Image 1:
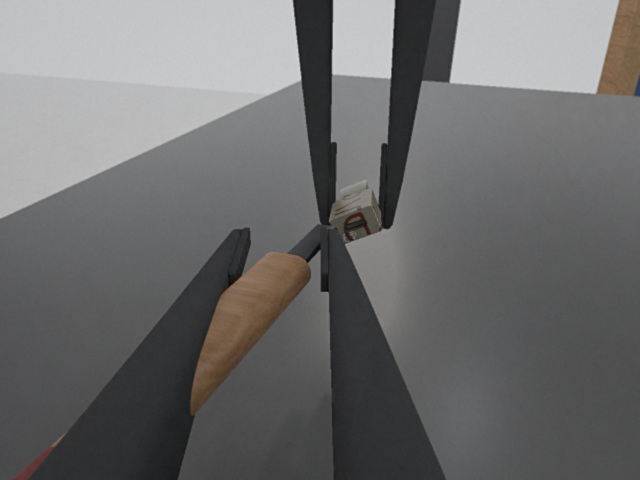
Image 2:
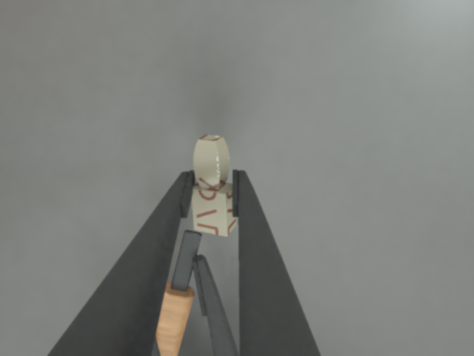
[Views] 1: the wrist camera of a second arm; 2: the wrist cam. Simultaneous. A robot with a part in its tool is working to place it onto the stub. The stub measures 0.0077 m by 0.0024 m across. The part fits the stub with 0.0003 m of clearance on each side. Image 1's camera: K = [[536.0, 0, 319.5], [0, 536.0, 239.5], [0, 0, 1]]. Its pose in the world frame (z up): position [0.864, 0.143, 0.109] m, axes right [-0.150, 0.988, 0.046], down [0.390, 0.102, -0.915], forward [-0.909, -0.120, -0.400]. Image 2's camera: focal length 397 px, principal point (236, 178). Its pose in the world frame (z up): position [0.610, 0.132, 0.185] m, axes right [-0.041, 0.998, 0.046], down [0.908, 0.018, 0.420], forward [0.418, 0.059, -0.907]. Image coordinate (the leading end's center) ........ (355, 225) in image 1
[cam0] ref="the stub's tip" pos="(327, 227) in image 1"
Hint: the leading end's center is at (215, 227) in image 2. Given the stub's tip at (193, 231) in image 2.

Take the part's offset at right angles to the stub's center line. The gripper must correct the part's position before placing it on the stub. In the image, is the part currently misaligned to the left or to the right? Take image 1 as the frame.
To the right

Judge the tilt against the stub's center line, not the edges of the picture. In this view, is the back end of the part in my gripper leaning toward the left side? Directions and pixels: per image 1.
Yes

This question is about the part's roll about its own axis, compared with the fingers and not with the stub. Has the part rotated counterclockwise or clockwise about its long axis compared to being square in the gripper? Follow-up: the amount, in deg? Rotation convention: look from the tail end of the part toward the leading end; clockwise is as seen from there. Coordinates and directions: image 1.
clockwise, 23°

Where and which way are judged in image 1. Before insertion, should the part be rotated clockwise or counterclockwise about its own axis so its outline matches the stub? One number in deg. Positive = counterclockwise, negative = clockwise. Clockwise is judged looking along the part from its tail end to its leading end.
23

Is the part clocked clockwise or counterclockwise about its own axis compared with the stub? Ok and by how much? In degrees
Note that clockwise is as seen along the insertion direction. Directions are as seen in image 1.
clockwise, 23°

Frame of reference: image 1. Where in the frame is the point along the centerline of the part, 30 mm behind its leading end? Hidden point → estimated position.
(357, 198)

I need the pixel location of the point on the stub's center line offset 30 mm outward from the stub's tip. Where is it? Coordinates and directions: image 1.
(354, 199)

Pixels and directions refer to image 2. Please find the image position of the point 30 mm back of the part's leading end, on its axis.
(211, 161)

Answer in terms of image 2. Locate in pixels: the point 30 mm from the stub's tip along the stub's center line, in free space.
(209, 169)

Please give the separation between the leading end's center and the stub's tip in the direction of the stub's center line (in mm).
4.5 mm

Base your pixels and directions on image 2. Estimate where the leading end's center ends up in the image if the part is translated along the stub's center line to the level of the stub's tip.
(212, 236)

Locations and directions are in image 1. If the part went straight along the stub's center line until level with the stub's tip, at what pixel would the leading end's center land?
(351, 230)

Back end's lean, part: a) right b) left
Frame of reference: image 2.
b

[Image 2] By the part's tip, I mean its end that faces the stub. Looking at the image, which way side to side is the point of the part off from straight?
Right
